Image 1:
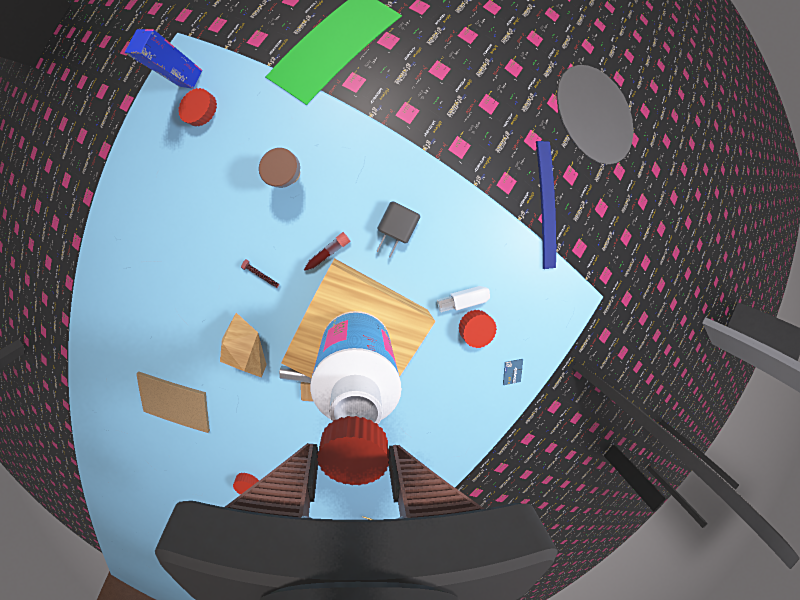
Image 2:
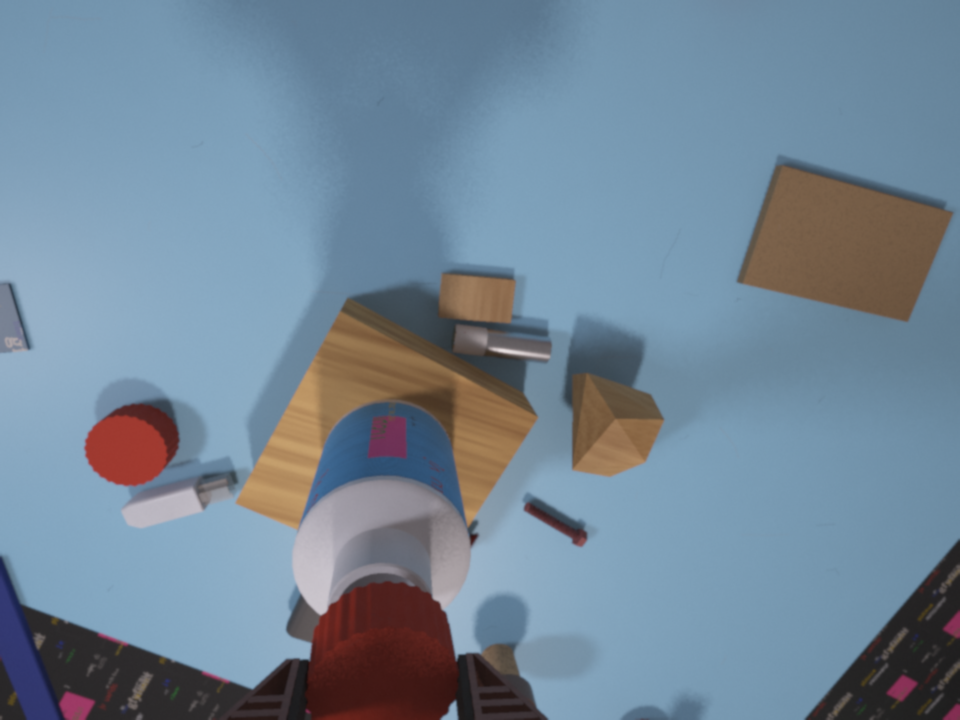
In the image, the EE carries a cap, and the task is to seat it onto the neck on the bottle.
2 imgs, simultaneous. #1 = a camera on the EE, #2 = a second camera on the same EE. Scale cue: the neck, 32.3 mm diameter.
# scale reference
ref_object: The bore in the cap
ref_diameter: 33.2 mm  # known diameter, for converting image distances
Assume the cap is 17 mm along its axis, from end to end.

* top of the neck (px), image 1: (356, 413)
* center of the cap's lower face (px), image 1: (354, 441)
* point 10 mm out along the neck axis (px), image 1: (356, 424)
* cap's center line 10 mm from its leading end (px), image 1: (353, 453)
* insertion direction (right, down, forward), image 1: [-0.13, -0.27, 0.95]
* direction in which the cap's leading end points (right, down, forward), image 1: [-0.07, -0.27, 0.96]
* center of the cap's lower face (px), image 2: (382, 639)
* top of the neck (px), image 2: (380, 610)
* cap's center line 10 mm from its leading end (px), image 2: (383, 668)
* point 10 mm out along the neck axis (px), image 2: (379, 633)
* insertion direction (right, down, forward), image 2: [-0.13, -0.27, 0.95]
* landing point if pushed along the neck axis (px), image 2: (384, 593)
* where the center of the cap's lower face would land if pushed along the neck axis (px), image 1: (354, 421)
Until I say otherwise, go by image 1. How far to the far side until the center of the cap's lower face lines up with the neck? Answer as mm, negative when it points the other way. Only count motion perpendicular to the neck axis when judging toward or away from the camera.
-6
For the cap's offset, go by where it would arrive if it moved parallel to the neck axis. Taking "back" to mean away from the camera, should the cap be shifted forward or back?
forward
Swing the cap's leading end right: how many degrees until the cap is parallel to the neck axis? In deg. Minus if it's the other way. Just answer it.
-3
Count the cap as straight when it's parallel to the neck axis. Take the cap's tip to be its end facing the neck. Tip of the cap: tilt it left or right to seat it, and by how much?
Left by 3°
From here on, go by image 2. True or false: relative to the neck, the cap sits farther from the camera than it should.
False
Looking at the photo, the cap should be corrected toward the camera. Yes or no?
No
